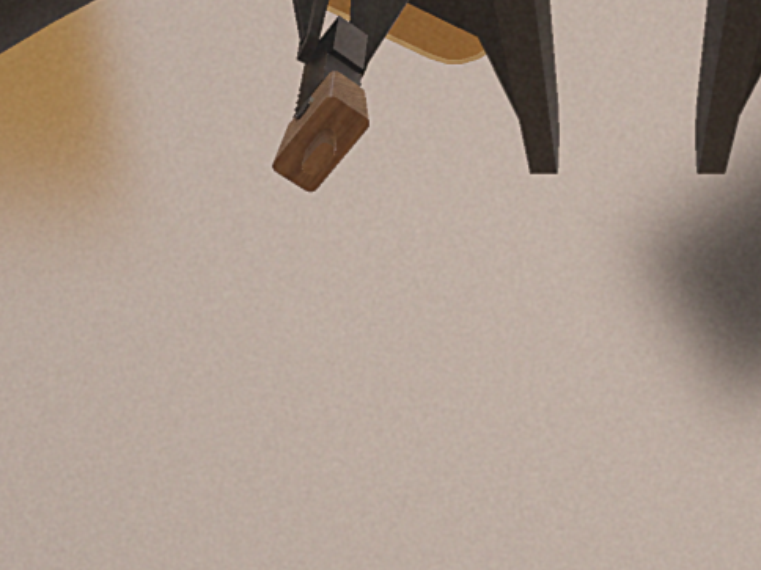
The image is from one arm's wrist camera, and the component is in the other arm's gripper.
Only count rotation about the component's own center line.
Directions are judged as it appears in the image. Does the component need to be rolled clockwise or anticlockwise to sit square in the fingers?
Anticlockwise

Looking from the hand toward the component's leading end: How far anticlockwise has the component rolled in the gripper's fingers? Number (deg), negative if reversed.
11

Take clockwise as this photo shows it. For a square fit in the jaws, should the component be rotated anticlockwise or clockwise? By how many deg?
Anticlockwise, 11°

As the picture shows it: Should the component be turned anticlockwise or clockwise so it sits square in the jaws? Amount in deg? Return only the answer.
Anticlockwise, 11°
